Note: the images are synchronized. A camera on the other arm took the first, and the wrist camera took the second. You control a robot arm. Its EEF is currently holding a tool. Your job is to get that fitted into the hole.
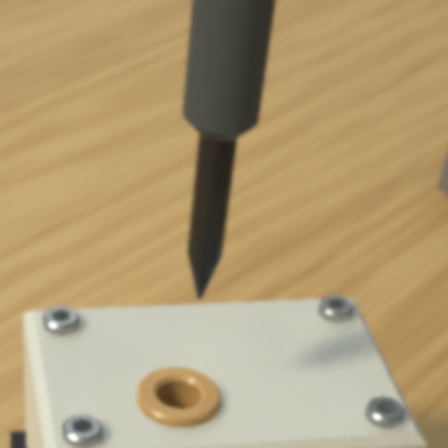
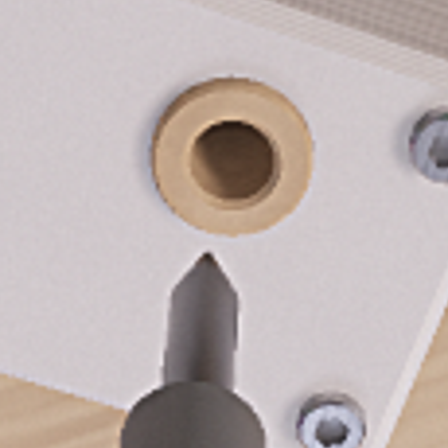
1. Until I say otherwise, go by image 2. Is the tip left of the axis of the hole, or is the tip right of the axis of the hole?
Left
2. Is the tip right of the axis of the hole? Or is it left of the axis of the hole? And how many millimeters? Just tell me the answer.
Left, 1 mm
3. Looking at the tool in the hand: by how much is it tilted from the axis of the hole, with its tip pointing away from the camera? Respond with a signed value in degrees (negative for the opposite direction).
0
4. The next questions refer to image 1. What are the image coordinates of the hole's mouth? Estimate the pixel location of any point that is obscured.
(179, 391)
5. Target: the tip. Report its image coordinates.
(199, 298)
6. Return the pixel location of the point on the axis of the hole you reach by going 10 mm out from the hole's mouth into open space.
(185, 336)
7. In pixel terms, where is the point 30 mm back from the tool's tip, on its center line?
(224, 82)
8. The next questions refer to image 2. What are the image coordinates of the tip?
(207, 255)
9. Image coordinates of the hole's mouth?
(231, 164)
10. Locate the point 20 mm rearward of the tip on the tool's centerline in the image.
(197, 397)
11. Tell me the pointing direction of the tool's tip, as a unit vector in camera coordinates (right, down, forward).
[0.03, -0.63, 0.78]
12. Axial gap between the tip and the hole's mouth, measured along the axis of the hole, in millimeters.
17 mm
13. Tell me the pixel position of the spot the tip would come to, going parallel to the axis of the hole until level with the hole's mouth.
(215, 157)
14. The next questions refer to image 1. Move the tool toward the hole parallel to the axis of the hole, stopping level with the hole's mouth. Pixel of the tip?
(188, 391)
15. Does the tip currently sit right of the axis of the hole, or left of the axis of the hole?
Right
